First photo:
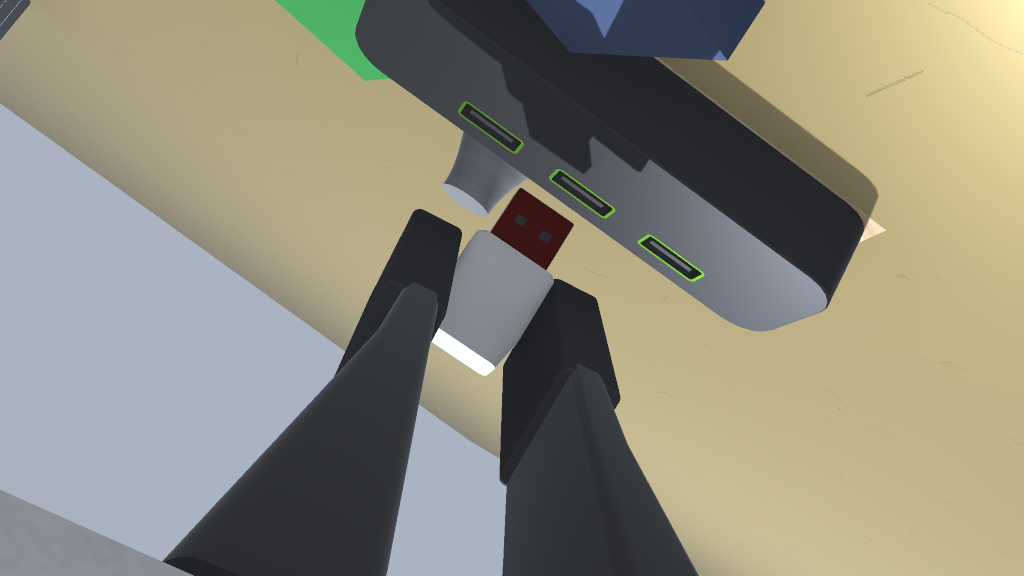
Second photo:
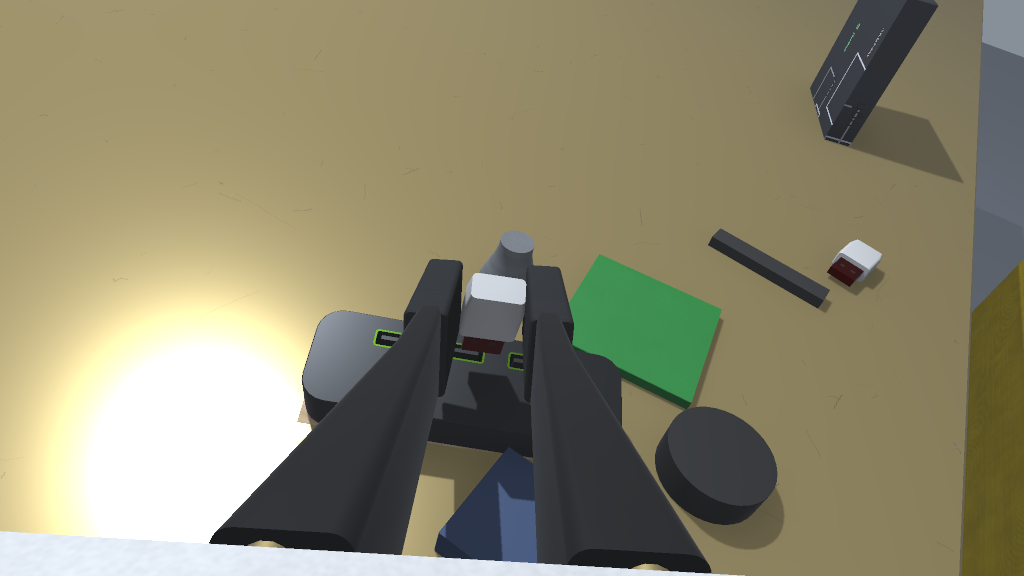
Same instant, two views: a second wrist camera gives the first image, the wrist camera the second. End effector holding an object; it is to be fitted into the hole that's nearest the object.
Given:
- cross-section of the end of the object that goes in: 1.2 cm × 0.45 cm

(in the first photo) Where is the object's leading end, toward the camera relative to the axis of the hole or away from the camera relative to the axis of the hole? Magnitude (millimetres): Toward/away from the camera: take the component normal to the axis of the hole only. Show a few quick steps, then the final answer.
The first photo: leading end at (544, 209), hole at (582, 193)
The second photo: leading end at (481, 346), hole at (463, 352)
Let g be the gap along the axis, d the offset away from the first photo's camera, and s the offset to the right in the first photo
s ≈ -4.4 mm
In the first photo it looks 6.1 mm out along the axis: 0.88 g + 0.47 d + 0.01 s = 6.1
In the second photo it looks 3.1 mm out along the axis: 0.51 g + 0.84 d - 0.19 s = 3.1
Solving: g = 8.2 mm, d = -2.3 mm
So: Toward, 2.3 mm
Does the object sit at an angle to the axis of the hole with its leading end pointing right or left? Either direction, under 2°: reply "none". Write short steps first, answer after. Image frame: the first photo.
Leading end at (544, 209)
30 mm back along its center line: (461, 340)
If it were straight, that would be at (459, 341)
The difference has a component of 0.5 px right
At about 5.82 px/mm, that's 0.5 / 5.82 = 0.1 mm
Its tail end leans asin(0.1 / 30) = 0° that way
So: none
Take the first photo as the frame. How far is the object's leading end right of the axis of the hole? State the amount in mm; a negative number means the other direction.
-4.4
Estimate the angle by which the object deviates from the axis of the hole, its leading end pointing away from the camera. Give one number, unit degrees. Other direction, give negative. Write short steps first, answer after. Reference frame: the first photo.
Leading end at (544, 209)
30 mm back along its center line: (461, 340)
If it were straight, that would be at (459, 341)
The difference has a component of 1.9 px toward the camera
At about 1.77 px/mm, that's 1.9 / 1.77 = 1.1 mm
Its tail end leans asin(1.1 / 30) = 2° that way, so its leading end points away from the camera
So: 2
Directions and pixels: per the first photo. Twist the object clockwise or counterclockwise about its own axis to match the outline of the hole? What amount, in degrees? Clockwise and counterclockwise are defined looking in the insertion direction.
Clockwise, 3°
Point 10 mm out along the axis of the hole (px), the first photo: (556, 234)
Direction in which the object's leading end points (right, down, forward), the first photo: [0.49, -0.78, 0.40]
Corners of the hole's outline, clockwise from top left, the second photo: (444, 342), (483, 348), (481, 362), (442, 355)
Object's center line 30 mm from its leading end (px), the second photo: (497, 292)
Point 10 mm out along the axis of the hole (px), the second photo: (467, 335)
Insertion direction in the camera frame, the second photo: [-0.18, 0.58, 0.80]
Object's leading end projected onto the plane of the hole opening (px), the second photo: (477, 359)
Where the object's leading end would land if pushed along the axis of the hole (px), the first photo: (565, 176)
